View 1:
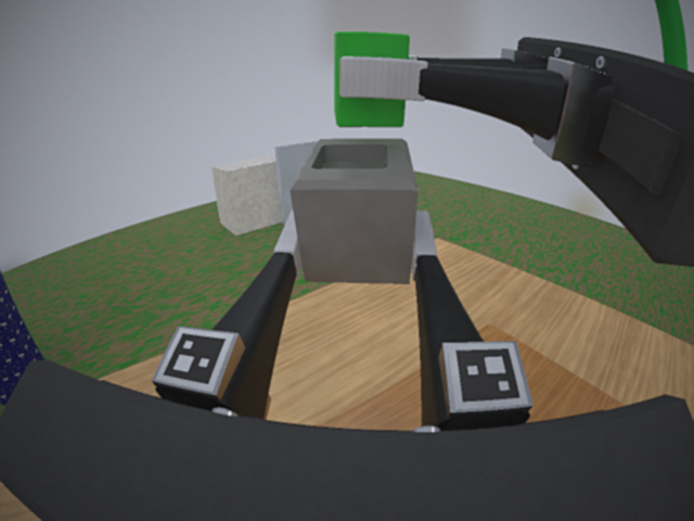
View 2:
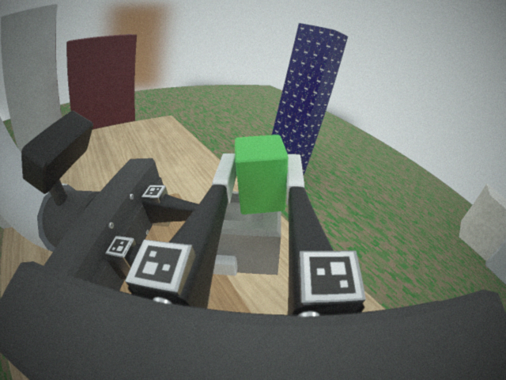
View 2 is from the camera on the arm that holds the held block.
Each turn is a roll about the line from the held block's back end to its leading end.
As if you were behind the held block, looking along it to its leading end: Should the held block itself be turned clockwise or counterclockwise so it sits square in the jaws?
Clockwise
